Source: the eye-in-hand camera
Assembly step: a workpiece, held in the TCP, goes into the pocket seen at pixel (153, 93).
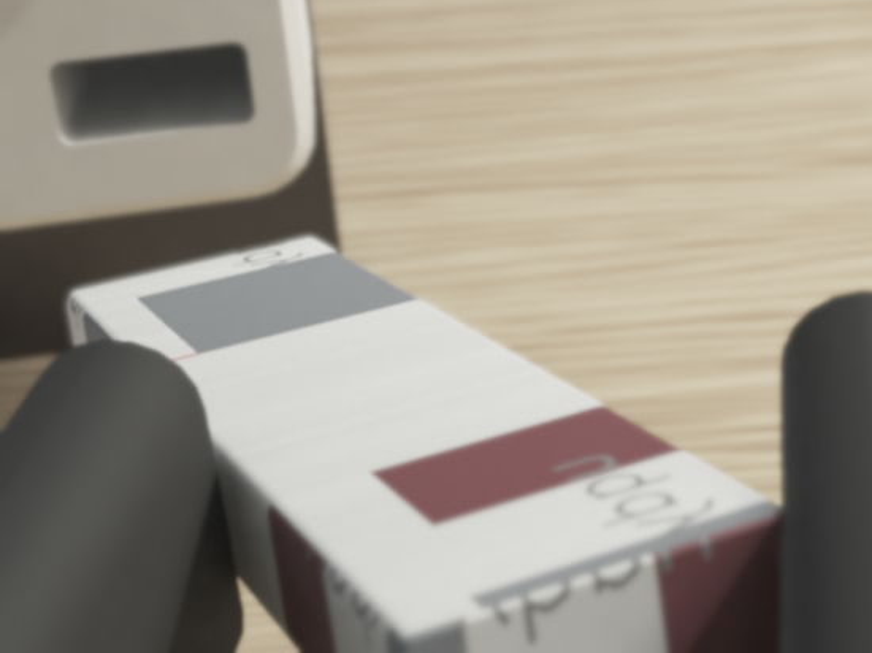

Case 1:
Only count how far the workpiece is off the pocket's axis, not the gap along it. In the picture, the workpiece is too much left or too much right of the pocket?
Too much right

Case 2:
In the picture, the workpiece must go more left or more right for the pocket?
More left

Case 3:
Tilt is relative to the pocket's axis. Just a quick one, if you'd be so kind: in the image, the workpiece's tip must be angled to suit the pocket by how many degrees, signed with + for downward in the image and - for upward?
-7°

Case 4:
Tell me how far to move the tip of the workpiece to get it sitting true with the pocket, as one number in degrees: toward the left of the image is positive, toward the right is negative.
-16°
